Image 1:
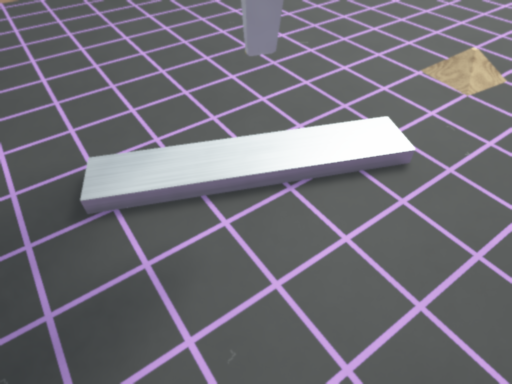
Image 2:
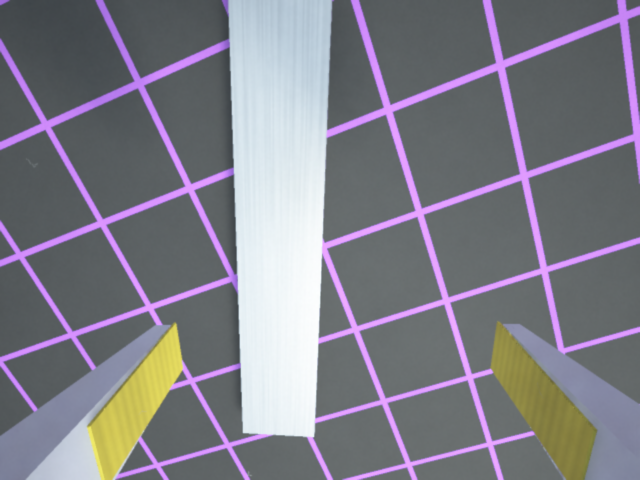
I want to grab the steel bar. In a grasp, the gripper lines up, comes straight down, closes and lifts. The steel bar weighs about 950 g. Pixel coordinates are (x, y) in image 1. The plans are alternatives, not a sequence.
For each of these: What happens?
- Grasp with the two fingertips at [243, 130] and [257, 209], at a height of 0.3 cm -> It's held firmly, and lifts cleanly.
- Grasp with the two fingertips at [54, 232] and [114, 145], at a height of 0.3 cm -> It slips out as the fingers close.
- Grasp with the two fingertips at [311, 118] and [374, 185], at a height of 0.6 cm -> It swings in the fingers, since they grip too far from its center of mass.
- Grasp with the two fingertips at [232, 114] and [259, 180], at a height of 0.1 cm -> A finger hits the steel bar on the way in.
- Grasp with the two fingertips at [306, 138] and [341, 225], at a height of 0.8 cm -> A finger hits the steel bar on the way in.
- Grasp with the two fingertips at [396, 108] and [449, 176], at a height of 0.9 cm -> The fingers miss it, and close on air.
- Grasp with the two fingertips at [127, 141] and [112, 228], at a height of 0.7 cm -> It swings in the fingers, since they grip too far from its center of mass.
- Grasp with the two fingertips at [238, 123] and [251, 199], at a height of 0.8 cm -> It's held firmly, and lifts cleanly.
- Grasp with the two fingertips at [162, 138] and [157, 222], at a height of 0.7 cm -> It swings in the fingers, since they grip too far from its center of mass.
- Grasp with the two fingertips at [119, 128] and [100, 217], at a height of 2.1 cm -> The fingers miss it, and close on air.
